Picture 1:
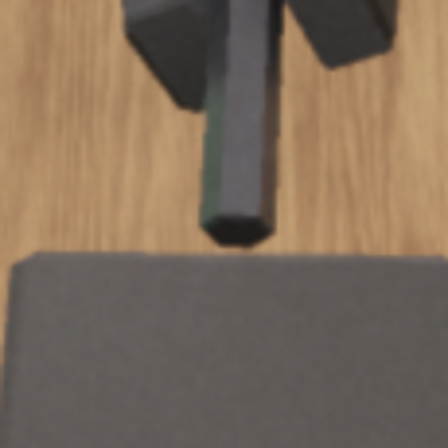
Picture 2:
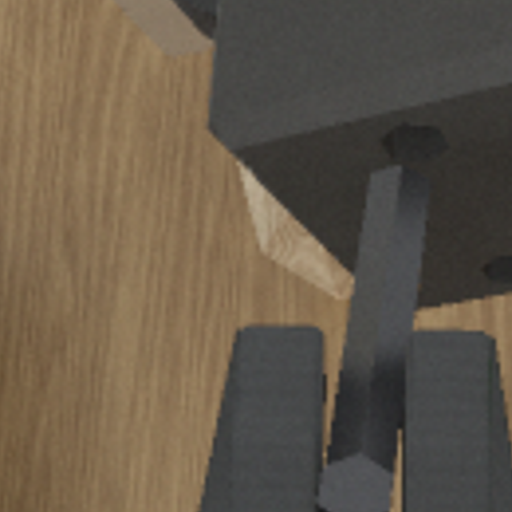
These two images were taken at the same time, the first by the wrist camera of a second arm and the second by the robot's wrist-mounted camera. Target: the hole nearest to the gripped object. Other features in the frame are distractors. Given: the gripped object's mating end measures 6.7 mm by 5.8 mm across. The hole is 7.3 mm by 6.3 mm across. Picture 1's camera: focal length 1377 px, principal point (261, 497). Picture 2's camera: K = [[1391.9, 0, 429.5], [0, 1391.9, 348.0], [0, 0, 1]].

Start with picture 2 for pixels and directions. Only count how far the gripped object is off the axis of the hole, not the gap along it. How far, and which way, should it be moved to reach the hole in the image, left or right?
1.3 mm right
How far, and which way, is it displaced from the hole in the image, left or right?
1.3 mm left
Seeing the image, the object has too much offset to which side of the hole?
The left
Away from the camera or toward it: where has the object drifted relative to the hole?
Toward it
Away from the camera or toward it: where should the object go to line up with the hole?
Away from it
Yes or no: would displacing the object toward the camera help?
No
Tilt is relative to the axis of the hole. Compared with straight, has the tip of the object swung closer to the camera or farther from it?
farther
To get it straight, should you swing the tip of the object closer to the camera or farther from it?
closer
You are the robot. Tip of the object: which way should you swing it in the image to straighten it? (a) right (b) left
b
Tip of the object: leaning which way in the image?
Right
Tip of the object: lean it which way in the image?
Left
